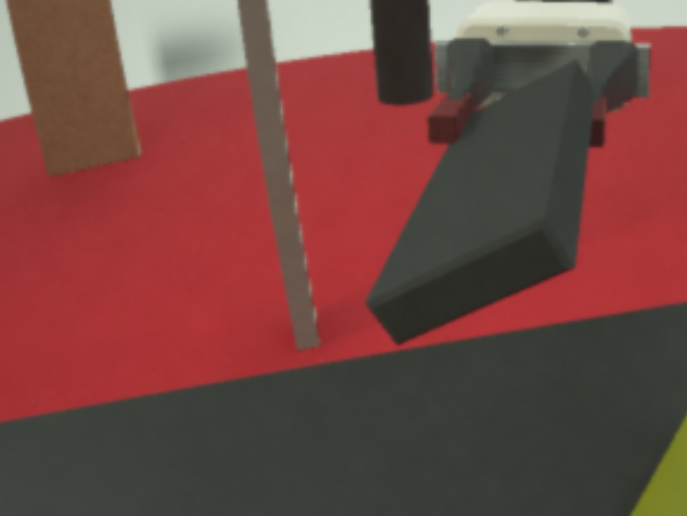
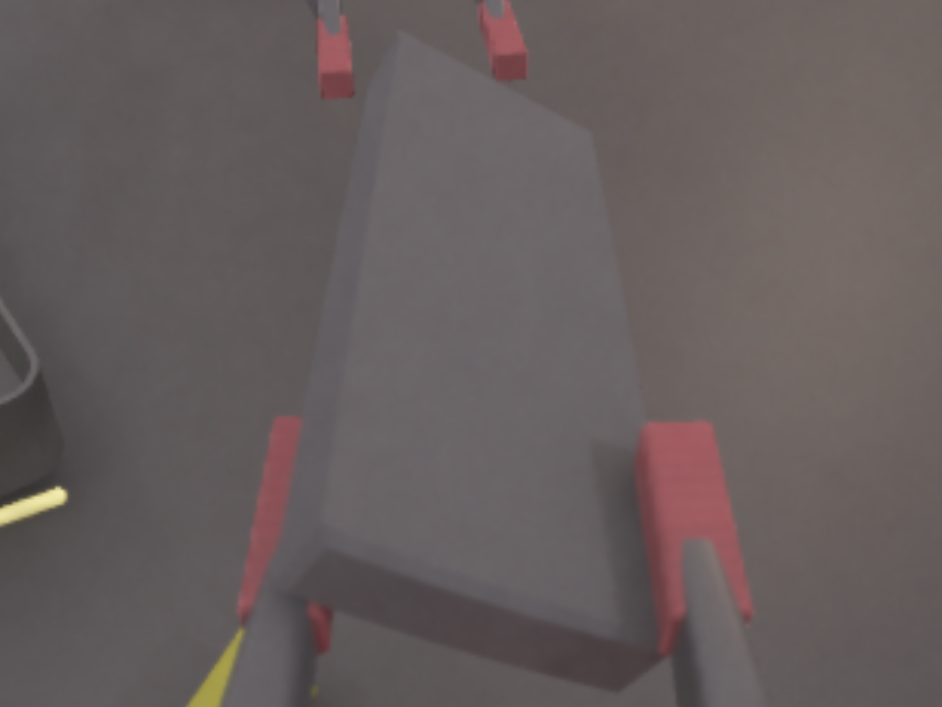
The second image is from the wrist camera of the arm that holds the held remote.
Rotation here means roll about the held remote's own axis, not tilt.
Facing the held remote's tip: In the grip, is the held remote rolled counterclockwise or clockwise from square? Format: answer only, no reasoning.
counterclockwise

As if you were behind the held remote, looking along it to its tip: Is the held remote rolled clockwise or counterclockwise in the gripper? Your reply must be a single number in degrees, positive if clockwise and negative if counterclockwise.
29

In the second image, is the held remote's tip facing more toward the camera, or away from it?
away
